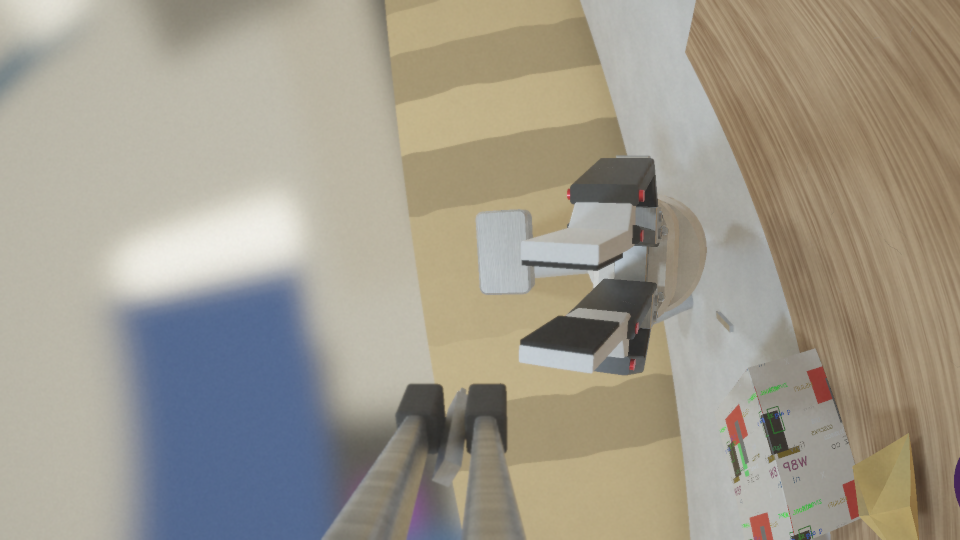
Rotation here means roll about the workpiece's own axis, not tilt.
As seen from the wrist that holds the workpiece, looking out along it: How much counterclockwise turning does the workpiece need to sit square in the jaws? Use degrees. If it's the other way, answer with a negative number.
+28

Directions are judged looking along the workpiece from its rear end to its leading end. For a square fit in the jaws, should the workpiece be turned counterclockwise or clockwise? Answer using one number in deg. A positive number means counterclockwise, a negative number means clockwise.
+28
